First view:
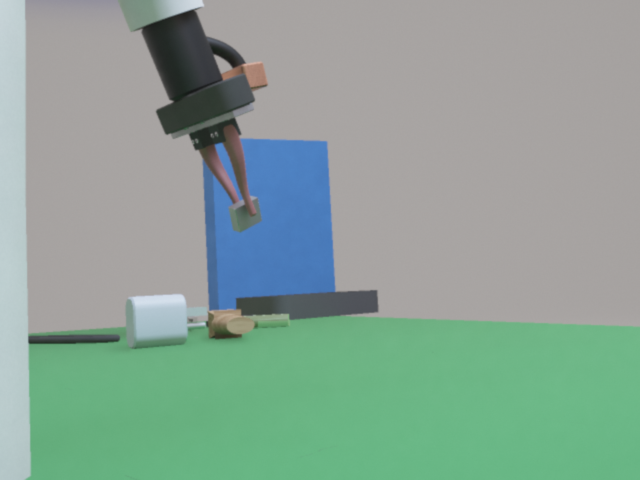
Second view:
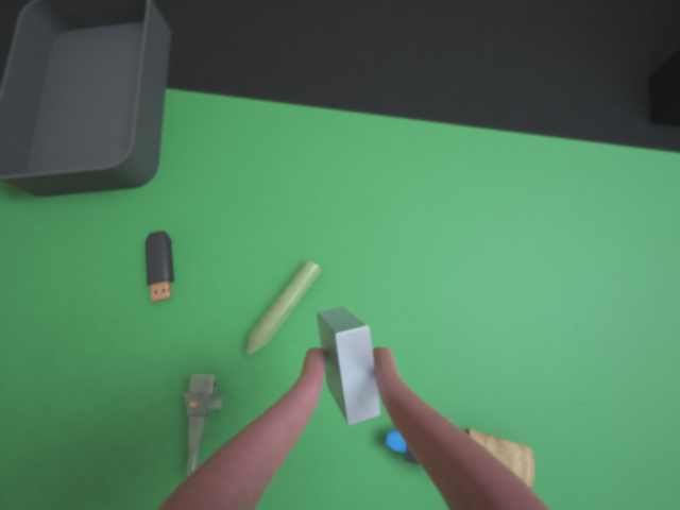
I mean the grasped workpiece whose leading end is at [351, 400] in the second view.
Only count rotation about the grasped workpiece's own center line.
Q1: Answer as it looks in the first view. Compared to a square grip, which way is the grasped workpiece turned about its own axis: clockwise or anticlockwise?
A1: clockwise
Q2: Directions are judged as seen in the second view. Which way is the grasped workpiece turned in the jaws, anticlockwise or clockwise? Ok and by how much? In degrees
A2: anticlockwise, 18 degrees
